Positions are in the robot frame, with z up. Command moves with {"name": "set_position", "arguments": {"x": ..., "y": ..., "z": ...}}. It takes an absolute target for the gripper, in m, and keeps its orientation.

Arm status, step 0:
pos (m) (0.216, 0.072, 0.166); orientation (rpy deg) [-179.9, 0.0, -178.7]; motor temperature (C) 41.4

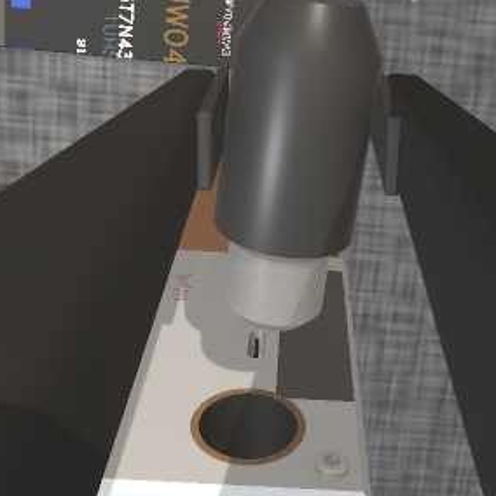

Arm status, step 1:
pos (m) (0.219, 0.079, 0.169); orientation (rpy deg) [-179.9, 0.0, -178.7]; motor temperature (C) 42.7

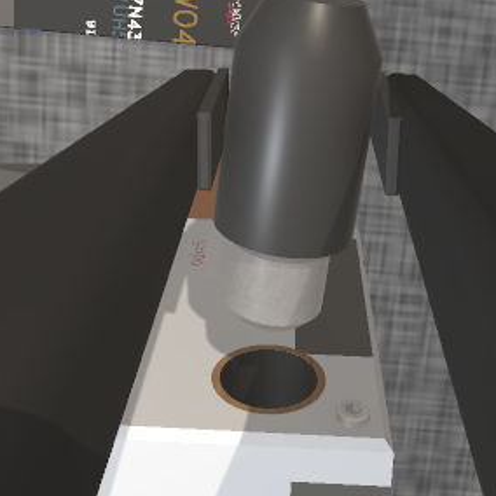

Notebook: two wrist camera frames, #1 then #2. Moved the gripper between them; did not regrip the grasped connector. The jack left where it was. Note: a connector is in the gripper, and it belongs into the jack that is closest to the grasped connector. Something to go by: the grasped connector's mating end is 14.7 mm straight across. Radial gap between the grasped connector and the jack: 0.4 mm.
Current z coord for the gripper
0.169
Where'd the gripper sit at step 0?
(0.216, 0.072, 0.166)
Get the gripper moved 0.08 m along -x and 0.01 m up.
{"name": "set_position", "arguments": {"x": 0.139, "y": 0.079, "z": 0.179}}
